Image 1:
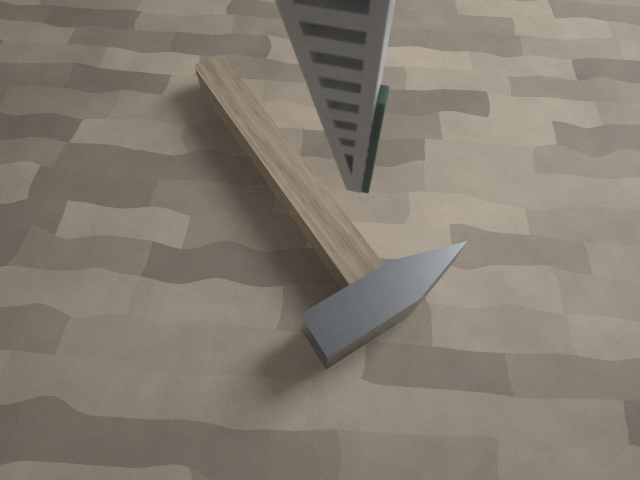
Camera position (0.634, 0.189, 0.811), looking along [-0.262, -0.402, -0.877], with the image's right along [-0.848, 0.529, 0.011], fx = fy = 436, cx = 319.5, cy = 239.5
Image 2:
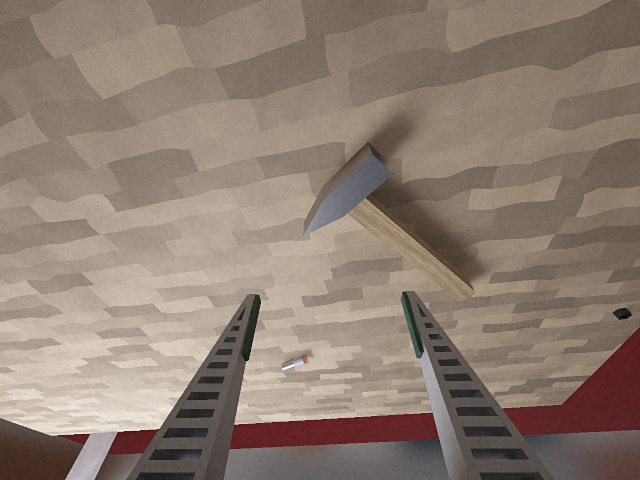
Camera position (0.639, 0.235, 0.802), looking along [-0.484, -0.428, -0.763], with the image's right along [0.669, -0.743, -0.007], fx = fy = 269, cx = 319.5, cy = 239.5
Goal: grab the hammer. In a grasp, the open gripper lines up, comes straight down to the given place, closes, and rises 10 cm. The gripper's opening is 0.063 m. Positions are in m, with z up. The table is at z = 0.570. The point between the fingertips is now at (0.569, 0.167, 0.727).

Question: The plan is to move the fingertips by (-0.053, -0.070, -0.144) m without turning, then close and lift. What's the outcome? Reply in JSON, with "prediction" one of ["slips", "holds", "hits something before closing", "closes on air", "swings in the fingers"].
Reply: {"prediction": "closes on air"}

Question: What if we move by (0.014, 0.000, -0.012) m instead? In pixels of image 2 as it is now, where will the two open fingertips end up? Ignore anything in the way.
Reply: (282, 261) and (421, 258)

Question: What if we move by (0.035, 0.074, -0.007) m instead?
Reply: (118, 115) and (336, 106)

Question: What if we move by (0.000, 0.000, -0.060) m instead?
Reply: (277, 220) and (379, 217)

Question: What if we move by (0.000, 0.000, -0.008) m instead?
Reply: (263, 284) and (397, 281)

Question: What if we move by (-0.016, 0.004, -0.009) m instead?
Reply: (239, 295) and (365, 292)

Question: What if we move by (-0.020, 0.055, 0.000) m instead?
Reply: (118, 262) and (274, 259)

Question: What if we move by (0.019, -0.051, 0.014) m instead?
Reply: (371, 351) and (511, 349)
